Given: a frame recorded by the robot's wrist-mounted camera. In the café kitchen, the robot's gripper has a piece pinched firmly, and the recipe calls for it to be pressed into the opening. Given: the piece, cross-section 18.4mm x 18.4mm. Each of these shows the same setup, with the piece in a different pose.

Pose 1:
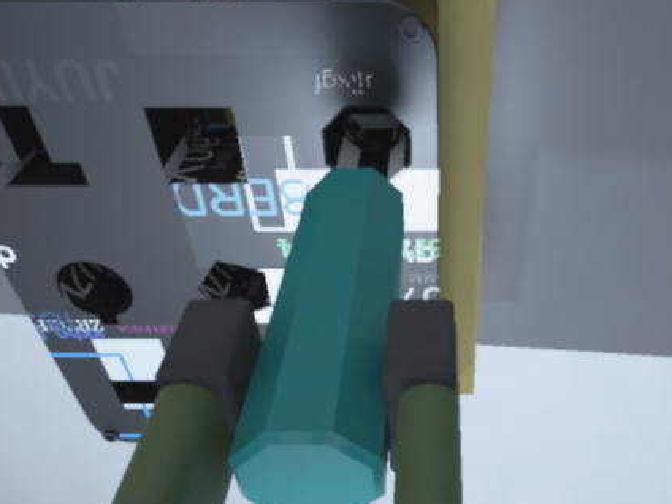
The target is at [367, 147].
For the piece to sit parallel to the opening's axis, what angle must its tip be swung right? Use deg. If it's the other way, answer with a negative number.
0
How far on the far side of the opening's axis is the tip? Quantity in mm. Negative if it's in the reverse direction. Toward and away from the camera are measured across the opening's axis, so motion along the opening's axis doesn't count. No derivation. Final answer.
0.0

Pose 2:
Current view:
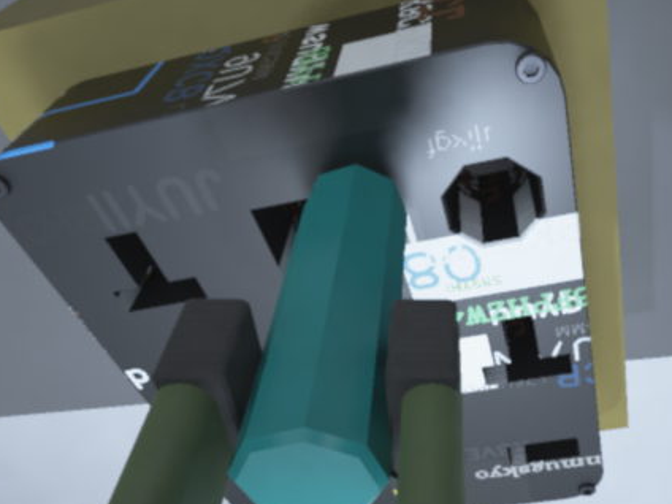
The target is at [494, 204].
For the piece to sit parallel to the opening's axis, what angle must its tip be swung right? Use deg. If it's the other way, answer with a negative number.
0

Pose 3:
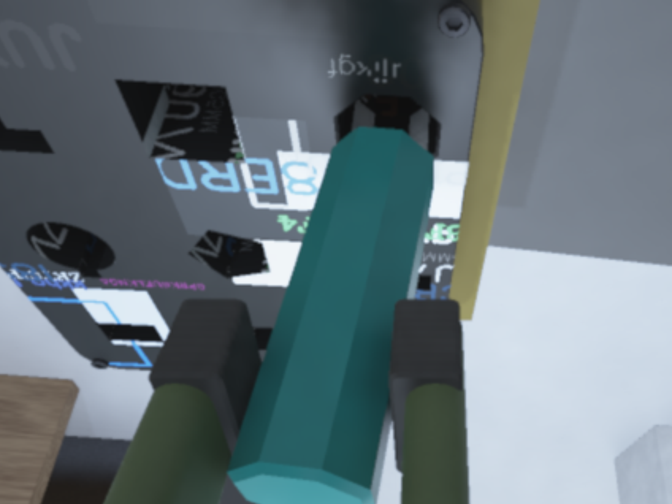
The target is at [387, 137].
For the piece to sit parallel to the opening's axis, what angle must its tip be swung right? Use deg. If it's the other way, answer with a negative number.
-6
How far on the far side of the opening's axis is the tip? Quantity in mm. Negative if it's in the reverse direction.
0.0

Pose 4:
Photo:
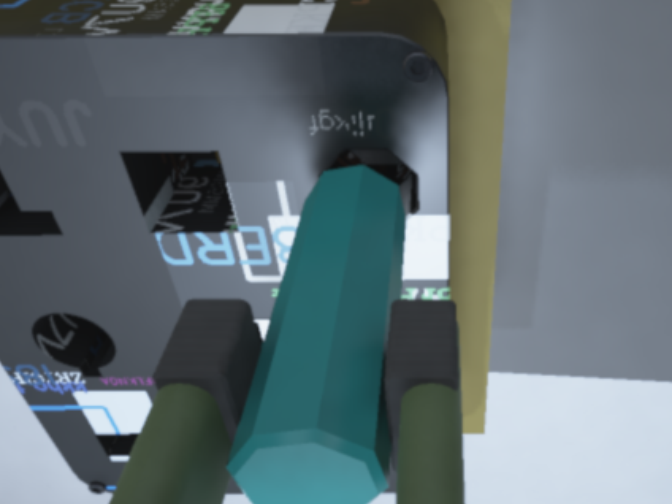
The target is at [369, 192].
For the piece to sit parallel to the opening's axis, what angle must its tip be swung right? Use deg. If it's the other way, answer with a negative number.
0

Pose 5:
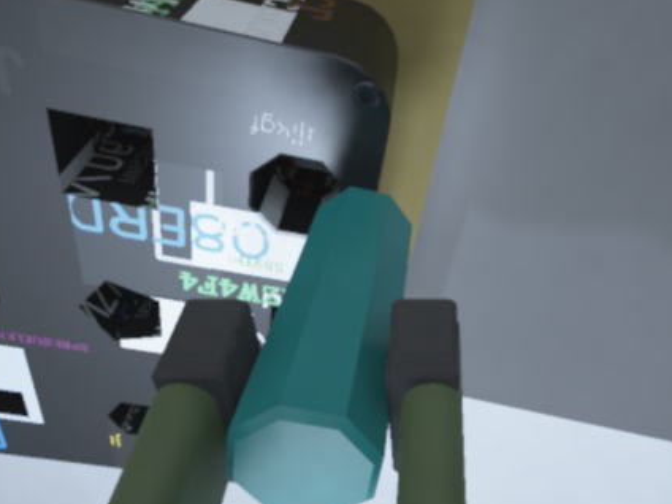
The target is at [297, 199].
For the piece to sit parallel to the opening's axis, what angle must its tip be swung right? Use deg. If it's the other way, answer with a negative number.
-3
